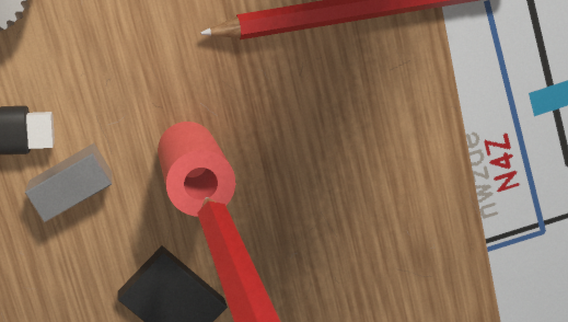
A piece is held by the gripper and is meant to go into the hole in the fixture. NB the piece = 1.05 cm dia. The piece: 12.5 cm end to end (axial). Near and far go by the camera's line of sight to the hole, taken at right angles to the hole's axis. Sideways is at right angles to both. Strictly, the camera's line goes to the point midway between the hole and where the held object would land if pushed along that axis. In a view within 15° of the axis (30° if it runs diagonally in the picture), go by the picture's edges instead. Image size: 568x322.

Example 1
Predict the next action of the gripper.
It's lined up and straight, so guide it straight in.
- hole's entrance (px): (200, 183)
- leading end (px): (206, 198)
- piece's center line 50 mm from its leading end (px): (233, 265)
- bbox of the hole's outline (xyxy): [184, 167, 217, 199]
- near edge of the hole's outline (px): (194, 168)
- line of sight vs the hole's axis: 20.0°
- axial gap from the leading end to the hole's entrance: 15.4 mm
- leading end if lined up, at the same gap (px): (207, 198)
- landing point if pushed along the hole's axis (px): (200, 183)
